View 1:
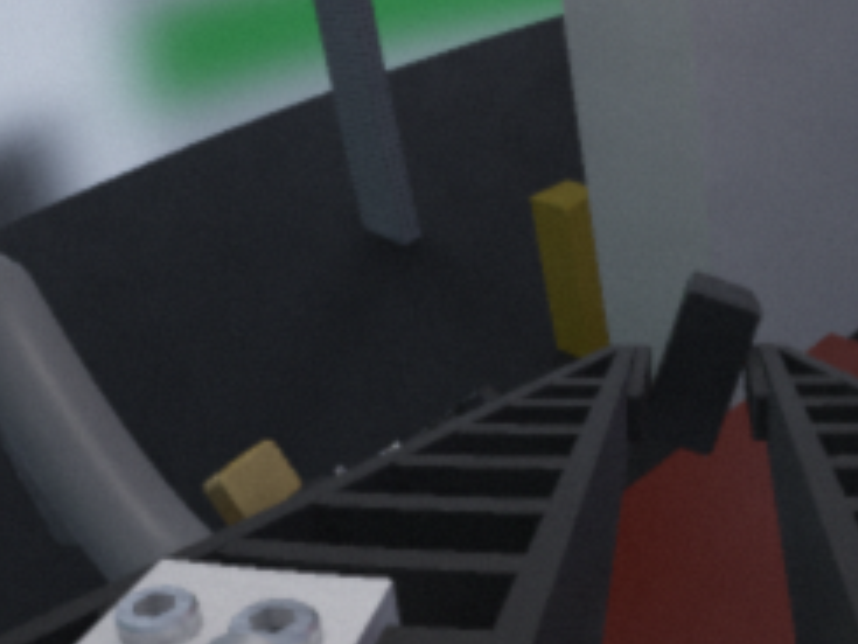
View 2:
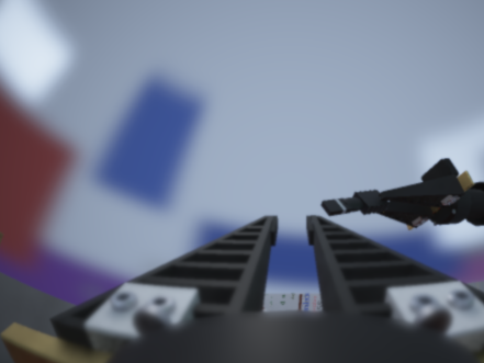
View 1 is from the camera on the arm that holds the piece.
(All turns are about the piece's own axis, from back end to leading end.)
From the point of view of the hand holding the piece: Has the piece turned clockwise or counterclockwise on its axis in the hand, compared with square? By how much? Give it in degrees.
19° clockwise
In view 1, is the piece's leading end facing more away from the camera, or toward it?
Away
